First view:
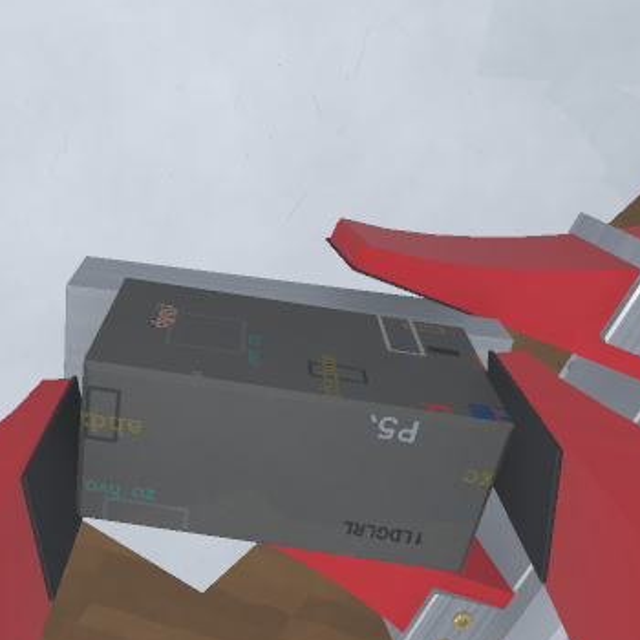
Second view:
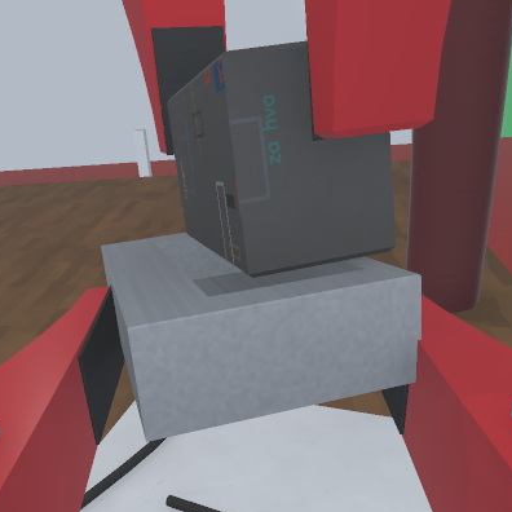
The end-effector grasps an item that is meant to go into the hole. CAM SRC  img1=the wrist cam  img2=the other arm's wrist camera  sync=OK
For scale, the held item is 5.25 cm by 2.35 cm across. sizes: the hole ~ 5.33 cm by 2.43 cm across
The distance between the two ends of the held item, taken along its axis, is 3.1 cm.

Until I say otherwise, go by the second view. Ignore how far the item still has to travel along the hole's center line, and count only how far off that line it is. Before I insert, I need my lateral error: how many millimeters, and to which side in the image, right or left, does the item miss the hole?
6.3 mm, right
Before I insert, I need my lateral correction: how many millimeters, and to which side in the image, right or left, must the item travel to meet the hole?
6.3 mm, left
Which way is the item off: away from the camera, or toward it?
away
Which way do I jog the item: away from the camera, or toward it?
toward
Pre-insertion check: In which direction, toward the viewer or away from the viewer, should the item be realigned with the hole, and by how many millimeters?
Toward the viewer, 3.5 mm
